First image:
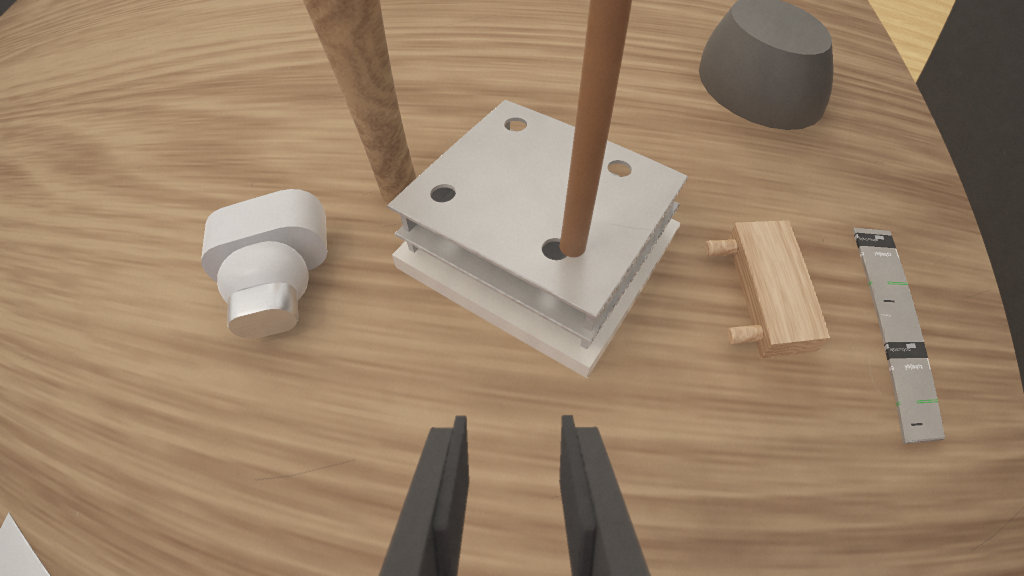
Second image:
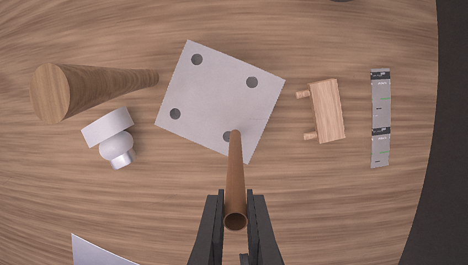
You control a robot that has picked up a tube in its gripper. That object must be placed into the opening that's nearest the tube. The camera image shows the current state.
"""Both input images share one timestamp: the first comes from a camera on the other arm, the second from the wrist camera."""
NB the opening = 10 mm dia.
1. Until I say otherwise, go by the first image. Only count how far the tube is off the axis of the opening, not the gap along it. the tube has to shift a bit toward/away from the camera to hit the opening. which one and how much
toward, 1.5 mm
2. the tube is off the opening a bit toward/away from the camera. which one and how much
away, 1.5 mm
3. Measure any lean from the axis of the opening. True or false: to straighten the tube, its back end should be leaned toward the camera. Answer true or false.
false
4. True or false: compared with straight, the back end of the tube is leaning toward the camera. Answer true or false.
true
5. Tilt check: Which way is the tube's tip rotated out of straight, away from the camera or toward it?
The tip is rotated 4° away from the camera.
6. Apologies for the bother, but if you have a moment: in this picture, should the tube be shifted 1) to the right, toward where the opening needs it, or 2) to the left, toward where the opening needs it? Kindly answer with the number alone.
2
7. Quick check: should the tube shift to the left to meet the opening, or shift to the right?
It should shift to the left.
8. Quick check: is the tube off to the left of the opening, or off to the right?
It's off to the right.
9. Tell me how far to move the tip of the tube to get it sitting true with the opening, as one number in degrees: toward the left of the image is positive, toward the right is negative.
-2°
